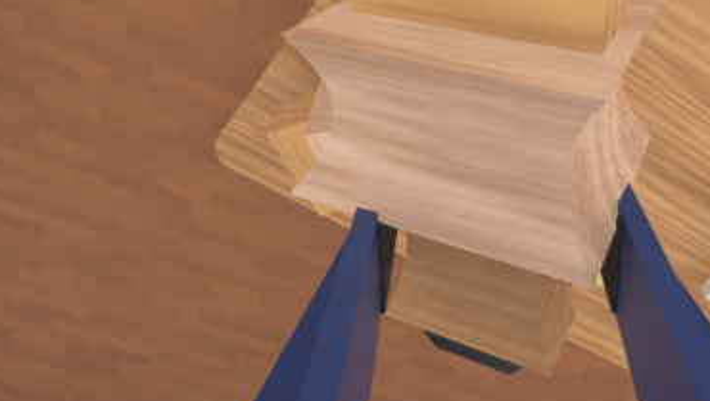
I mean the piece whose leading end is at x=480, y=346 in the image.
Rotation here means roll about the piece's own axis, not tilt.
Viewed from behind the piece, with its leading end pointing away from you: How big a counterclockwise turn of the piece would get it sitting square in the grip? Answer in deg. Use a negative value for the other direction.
25

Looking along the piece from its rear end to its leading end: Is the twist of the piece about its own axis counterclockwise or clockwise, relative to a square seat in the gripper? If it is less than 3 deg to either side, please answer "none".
Clockwise

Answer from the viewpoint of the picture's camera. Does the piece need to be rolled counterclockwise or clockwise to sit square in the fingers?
Counterclockwise

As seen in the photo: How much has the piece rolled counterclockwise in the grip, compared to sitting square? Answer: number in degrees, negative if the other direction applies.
-25
